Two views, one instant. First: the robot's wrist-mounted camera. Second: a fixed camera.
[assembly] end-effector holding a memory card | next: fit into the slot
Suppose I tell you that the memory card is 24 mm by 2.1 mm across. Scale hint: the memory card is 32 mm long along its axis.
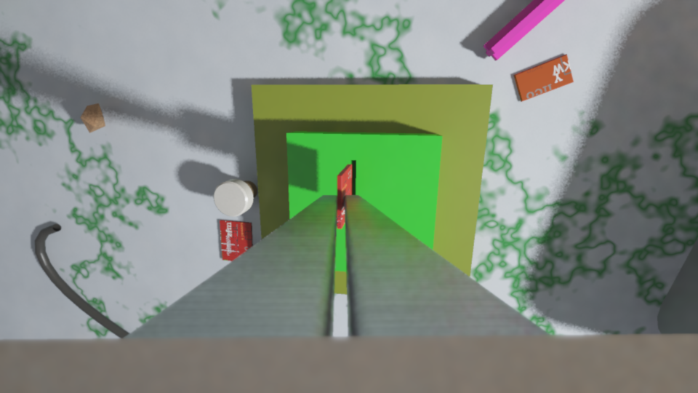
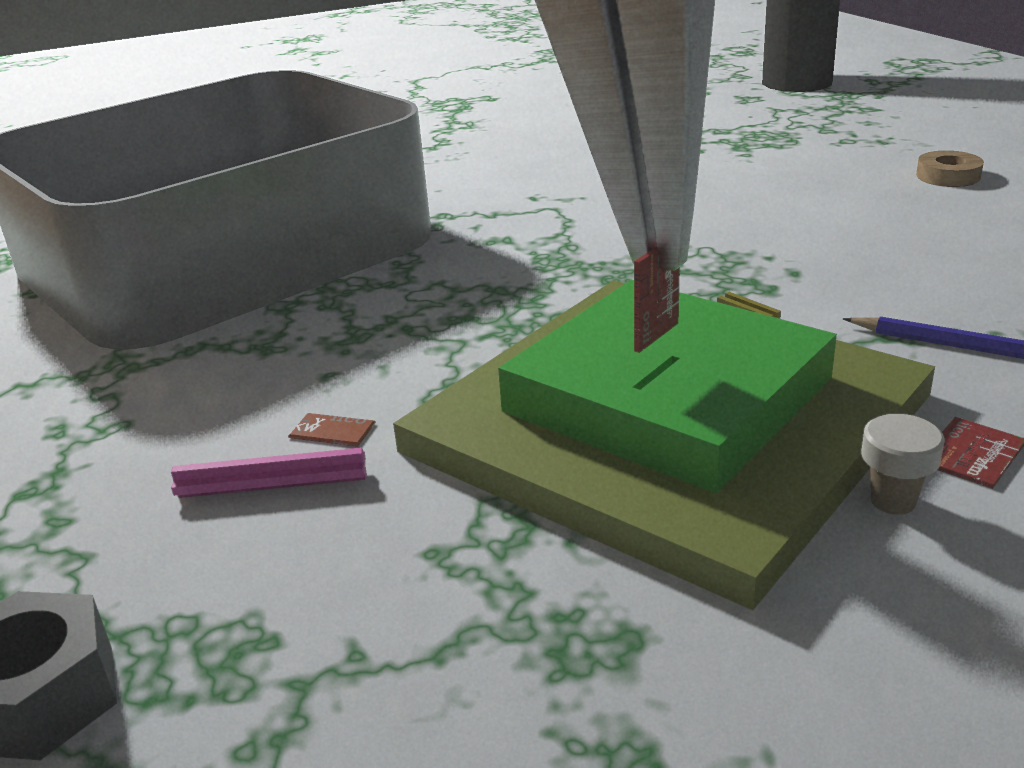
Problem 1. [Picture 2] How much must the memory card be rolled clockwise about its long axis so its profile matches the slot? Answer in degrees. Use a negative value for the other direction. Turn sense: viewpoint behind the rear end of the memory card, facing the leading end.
0
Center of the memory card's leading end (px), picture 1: [349, 186]
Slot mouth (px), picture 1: [353, 181]
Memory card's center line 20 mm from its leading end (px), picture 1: [343, 195]
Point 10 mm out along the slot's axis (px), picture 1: [350, 185]
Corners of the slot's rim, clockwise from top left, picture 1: [350, 159], [356, 160], [355, 203], [350, 203]
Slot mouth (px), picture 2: [656, 372]
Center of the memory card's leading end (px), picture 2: [656, 337]
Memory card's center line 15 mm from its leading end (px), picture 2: [657, 296]
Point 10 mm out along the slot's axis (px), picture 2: [657, 346]
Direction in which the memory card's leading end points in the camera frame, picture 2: [0.06, 0.86, 0.51]
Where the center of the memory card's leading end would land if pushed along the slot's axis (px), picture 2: [656, 373]
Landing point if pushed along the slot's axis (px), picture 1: [352, 181]
